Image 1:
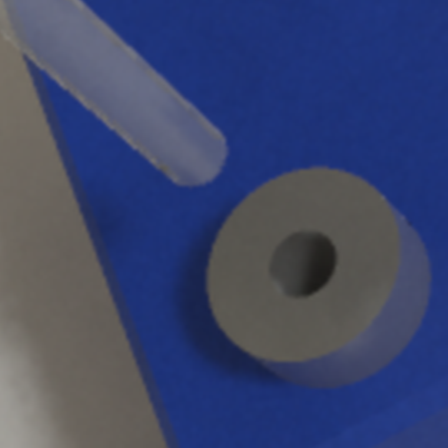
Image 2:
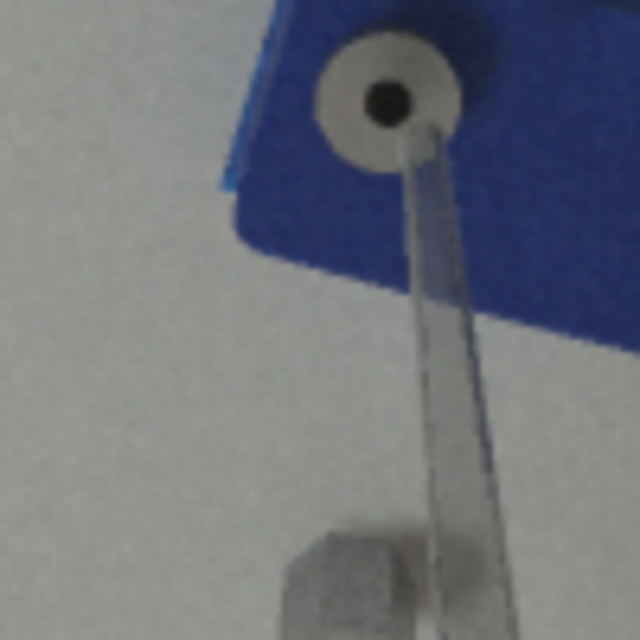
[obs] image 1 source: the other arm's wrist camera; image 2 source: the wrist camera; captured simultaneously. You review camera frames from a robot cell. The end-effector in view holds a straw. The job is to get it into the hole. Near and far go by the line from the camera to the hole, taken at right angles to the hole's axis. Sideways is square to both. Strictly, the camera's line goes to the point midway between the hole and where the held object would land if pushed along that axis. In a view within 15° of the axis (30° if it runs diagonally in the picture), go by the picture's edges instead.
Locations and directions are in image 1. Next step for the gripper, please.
Shift the straw 1 mm down in the image and 3 mm closer to the camera. Then guide it straight in.
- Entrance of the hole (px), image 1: (302, 263)
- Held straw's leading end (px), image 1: (195, 155)
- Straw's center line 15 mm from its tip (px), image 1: (97, 66)
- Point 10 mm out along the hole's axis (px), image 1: (248, 215)
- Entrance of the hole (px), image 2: (388, 103)
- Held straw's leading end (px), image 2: (423, 142)
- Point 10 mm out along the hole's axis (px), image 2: (391, 125)
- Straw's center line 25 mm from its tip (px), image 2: (430, 211)
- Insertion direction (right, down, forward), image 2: [-0.09, -0.24, 0.97]
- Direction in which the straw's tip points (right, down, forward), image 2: [-0.07, -0.25, 0.97]
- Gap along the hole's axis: 15 mm
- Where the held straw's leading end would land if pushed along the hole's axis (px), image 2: (417, 106)
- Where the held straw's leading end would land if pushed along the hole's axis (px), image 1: (283, 234)
